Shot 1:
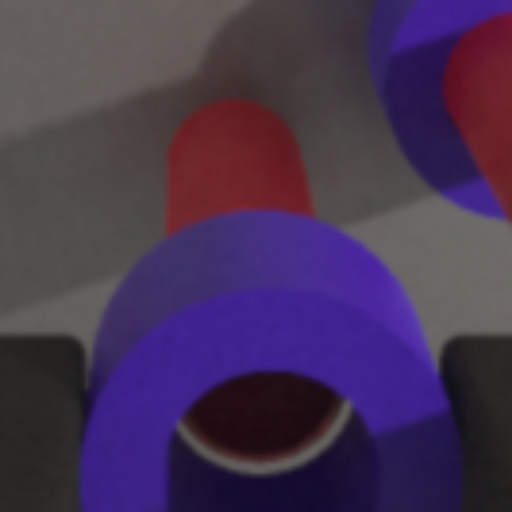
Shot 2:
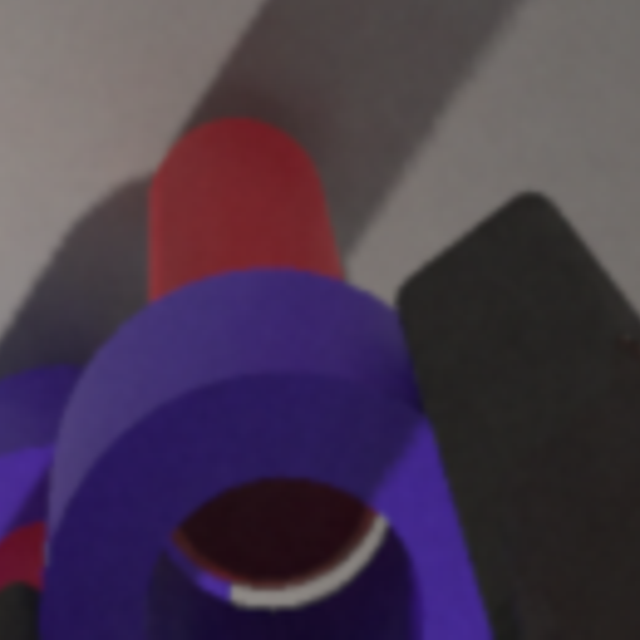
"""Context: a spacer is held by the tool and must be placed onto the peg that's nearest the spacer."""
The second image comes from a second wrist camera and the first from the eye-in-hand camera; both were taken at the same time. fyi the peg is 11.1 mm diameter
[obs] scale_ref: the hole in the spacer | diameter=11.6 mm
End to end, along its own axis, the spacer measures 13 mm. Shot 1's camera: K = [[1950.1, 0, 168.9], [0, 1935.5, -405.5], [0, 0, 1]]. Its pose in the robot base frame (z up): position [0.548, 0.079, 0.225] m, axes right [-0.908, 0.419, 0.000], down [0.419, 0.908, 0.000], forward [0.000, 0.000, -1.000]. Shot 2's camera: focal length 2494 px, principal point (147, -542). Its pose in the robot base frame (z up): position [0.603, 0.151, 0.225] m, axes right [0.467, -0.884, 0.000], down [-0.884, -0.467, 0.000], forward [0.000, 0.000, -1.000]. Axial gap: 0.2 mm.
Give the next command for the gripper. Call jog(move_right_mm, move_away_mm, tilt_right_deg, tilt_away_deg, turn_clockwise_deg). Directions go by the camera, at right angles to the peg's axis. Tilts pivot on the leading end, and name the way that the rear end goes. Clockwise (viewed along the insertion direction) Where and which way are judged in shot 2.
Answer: jog(0.0, -0.1, 0, 0, 0)

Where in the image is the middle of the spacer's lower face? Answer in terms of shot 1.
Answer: (259, 376)

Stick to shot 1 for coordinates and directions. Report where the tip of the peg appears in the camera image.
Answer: (258, 376)

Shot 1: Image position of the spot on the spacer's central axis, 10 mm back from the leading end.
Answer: (268, 450)

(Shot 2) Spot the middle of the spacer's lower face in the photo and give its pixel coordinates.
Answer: (269, 482)

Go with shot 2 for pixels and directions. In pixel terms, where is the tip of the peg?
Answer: (269, 479)

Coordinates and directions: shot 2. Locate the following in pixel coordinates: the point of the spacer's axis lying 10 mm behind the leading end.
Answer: (280, 579)

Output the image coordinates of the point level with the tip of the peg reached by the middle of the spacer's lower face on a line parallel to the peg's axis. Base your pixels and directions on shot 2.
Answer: (269, 481)

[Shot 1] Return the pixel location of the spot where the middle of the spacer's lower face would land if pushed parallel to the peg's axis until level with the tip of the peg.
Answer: (259, 375)
